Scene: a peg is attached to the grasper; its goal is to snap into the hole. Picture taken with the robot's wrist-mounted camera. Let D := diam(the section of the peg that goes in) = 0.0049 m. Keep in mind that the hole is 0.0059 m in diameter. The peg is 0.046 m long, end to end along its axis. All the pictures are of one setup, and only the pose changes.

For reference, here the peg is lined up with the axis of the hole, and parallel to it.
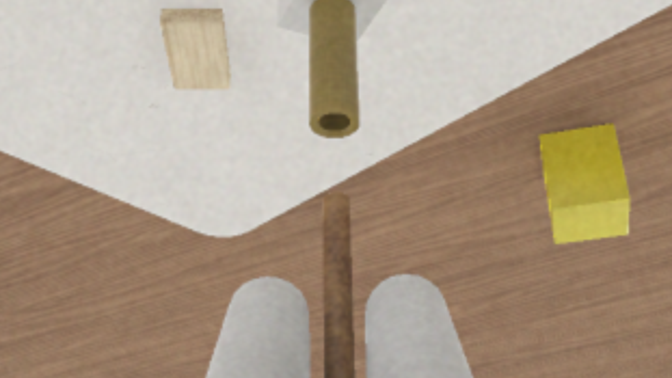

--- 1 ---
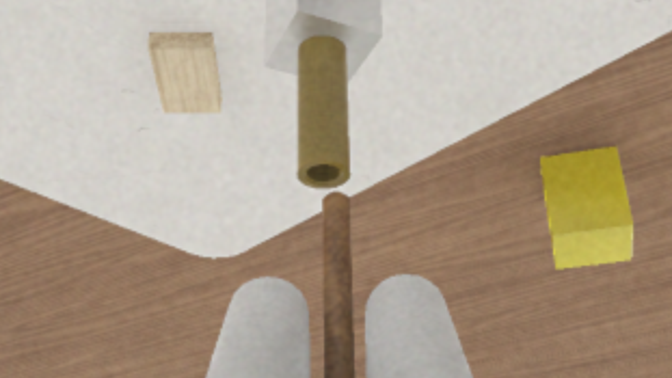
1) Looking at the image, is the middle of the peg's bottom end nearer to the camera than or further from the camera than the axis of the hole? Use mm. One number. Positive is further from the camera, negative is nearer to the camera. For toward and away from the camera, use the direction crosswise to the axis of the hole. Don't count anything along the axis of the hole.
3.4
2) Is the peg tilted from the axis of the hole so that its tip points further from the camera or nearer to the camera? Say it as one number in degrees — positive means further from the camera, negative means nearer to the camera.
0
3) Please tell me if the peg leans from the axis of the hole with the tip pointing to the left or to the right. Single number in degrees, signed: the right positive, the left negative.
0
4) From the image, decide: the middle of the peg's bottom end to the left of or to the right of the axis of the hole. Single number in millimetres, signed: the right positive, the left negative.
2.1
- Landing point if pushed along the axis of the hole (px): [335, 185]

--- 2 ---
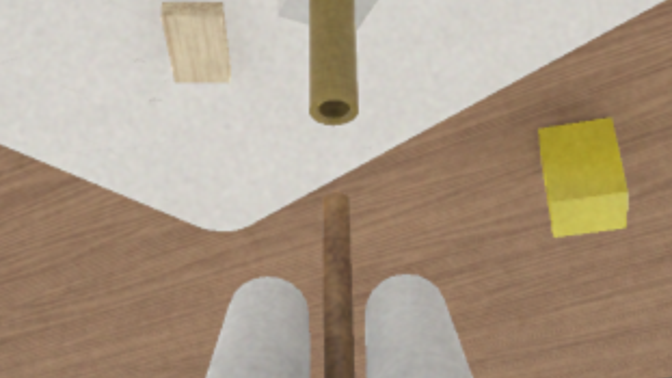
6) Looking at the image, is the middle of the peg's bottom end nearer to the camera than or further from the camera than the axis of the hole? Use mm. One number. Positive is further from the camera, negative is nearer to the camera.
-0.3
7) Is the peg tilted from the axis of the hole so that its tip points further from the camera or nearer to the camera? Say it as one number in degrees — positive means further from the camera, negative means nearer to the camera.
0
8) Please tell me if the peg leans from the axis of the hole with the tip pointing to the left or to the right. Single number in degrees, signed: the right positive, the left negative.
0
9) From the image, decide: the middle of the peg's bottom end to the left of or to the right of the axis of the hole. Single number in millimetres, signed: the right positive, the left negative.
0.0
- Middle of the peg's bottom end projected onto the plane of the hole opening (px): [334, 110]

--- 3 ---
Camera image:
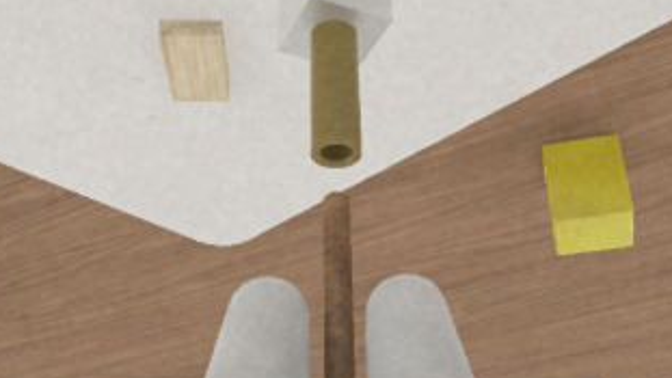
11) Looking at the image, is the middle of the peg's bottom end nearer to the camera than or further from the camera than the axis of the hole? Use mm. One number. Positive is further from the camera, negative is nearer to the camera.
-0.1
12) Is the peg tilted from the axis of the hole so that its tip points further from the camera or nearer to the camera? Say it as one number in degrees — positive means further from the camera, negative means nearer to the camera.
0
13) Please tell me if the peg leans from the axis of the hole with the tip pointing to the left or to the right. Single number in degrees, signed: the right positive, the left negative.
0
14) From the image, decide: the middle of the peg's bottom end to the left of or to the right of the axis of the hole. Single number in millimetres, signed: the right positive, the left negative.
-0.1
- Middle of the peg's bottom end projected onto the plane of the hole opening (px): [335, 154]

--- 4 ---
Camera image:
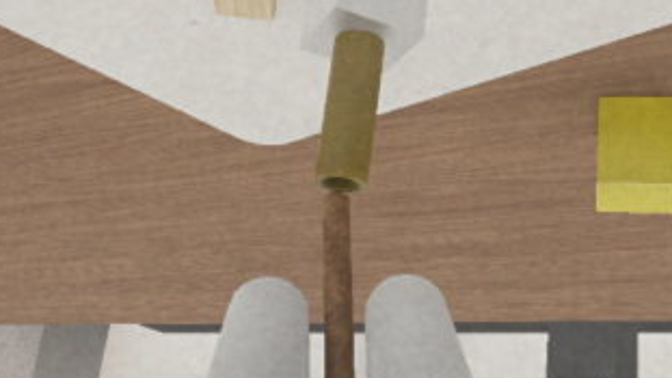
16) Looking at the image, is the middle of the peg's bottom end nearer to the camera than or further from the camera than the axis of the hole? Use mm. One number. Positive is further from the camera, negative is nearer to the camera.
4.4
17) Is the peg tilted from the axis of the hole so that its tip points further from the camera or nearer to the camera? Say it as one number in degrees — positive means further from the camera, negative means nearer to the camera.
11
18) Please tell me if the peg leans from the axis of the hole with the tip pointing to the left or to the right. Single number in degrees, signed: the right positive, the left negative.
-8
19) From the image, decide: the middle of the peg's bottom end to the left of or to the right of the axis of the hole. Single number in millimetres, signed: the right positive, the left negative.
-0.5
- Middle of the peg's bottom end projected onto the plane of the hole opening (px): [336, 193]

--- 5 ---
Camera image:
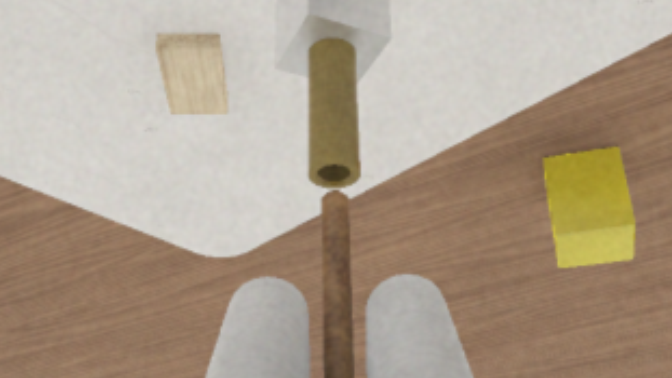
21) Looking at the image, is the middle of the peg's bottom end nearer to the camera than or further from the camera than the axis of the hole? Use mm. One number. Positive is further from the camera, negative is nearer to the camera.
0.3
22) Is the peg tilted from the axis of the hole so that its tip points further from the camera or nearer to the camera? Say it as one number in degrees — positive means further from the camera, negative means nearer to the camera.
-1
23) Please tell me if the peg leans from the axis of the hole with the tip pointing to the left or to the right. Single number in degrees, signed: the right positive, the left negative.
0
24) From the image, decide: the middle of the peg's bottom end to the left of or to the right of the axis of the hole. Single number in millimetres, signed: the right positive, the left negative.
0.0
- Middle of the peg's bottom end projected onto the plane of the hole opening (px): [334, 176]

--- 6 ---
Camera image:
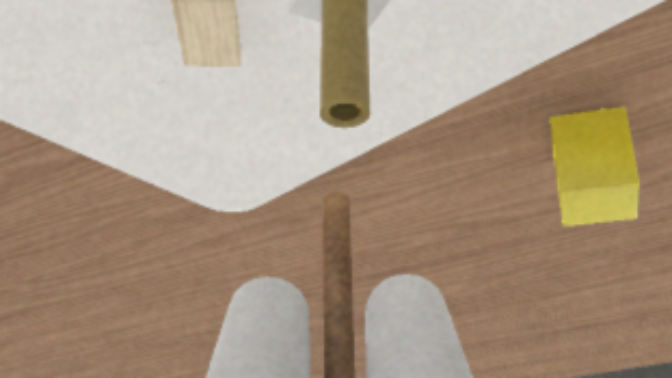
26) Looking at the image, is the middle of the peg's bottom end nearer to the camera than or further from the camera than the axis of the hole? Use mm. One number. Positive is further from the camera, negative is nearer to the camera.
0.6
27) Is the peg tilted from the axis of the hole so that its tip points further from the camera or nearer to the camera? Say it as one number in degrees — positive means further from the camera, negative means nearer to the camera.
2
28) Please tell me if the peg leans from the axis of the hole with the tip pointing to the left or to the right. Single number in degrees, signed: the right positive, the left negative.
-1
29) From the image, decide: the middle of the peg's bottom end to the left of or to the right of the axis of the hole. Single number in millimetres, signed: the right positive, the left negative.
-1.6
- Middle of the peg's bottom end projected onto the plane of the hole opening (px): [336, 115]

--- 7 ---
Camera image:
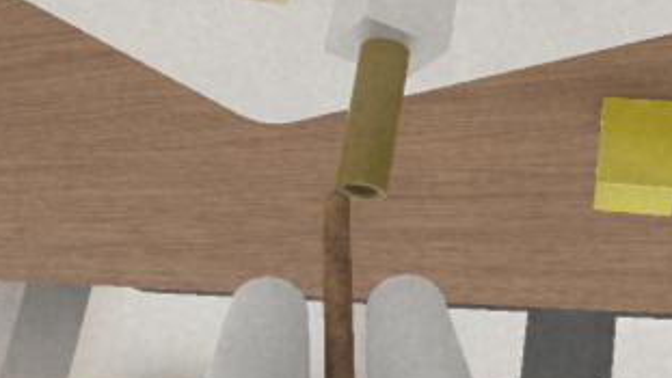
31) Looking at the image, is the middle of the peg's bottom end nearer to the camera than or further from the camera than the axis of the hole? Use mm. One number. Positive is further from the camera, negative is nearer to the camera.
1.5
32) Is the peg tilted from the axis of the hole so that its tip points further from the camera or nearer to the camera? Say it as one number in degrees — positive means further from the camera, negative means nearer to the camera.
13
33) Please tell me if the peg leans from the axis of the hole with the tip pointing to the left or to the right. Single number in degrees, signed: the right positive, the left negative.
-10
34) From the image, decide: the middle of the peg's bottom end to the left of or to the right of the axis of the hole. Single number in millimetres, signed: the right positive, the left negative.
-4.2
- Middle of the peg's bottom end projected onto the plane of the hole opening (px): [337, 190]
